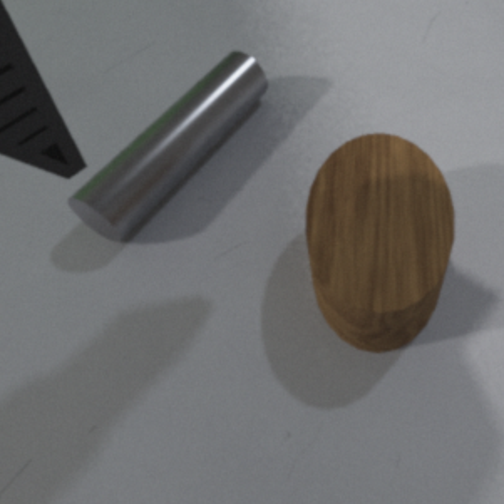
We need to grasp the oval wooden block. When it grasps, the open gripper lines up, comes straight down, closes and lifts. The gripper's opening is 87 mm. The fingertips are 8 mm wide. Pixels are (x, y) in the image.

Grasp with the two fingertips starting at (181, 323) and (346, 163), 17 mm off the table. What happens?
A finger hits the oval wooden block on the way in.
